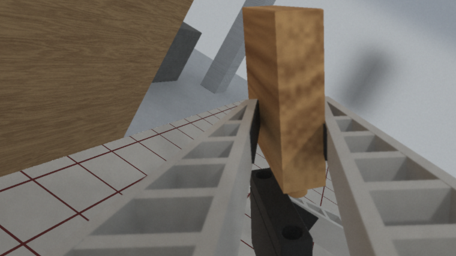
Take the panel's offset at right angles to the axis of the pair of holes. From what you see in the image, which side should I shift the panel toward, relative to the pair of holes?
The left
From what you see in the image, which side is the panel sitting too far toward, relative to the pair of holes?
The right
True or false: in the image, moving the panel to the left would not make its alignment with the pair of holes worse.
True
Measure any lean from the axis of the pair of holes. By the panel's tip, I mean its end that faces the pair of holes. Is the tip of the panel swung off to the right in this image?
Yes.
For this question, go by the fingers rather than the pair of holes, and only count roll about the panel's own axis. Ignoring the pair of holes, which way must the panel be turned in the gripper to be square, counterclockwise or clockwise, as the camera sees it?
It must be turned clockwise in the gripper.
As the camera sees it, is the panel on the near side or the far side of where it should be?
the far side
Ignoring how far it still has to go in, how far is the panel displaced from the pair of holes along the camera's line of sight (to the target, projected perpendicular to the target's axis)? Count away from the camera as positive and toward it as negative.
+10 mm
